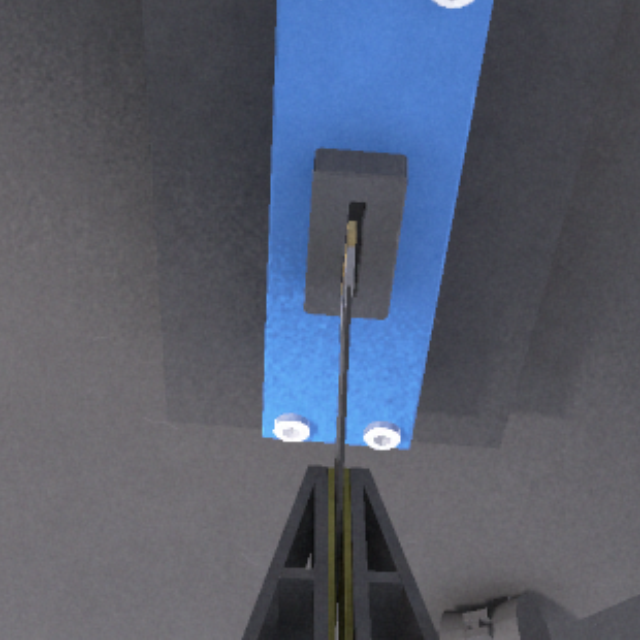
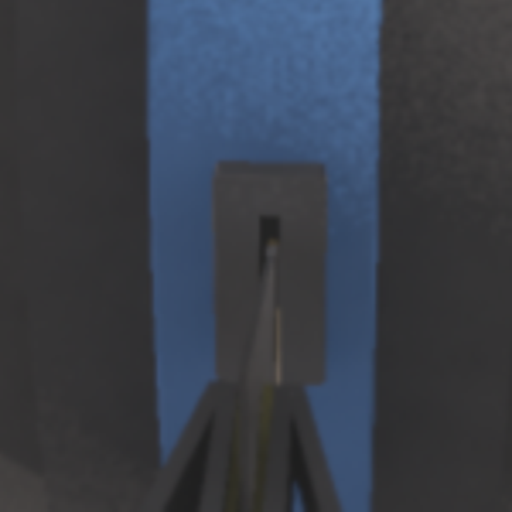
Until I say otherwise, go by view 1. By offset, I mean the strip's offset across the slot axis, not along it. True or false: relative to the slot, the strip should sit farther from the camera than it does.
True
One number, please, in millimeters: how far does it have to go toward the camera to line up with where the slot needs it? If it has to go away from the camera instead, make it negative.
-2.2 mm
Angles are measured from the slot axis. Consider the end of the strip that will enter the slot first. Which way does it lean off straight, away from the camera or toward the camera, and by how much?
Toward the camera, 14°
